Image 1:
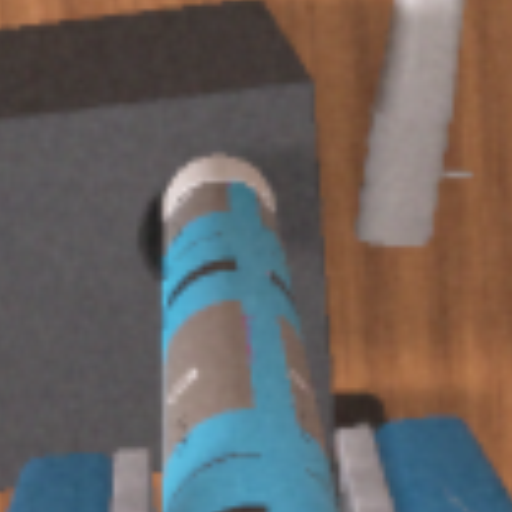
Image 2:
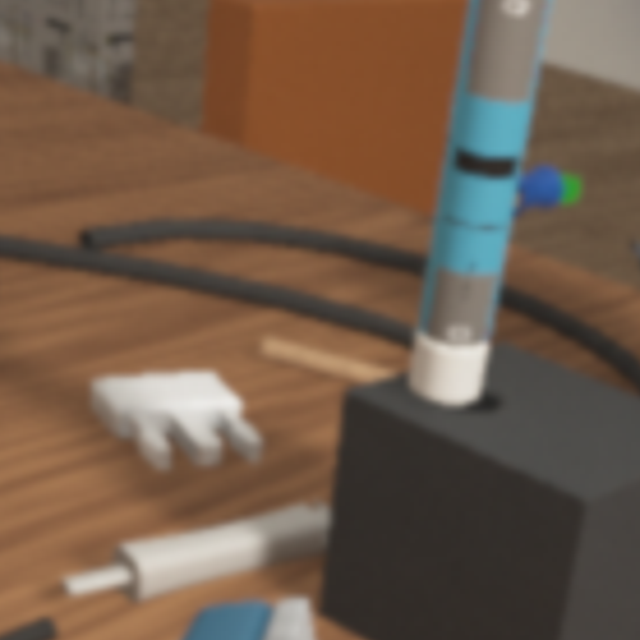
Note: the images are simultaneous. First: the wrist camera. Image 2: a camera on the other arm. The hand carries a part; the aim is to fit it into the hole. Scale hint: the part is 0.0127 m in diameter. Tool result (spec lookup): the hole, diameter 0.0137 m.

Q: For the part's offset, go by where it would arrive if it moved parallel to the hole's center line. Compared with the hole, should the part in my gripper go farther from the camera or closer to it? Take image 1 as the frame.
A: It should go farther from the camera.

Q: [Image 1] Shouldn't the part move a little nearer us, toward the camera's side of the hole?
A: No

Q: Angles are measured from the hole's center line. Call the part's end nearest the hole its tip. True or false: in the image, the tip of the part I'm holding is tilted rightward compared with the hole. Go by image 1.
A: True

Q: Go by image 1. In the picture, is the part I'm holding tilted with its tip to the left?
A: No

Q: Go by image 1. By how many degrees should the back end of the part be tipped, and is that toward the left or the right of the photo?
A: 3.6°, toward the right.

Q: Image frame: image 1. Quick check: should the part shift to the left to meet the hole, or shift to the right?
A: It should shift to the left.

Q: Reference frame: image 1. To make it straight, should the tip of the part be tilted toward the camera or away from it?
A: The tip should be tilted 4.5° toward the camera.

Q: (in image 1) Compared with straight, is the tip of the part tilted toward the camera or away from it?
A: The tip is tilted 4.5° away from the camera.
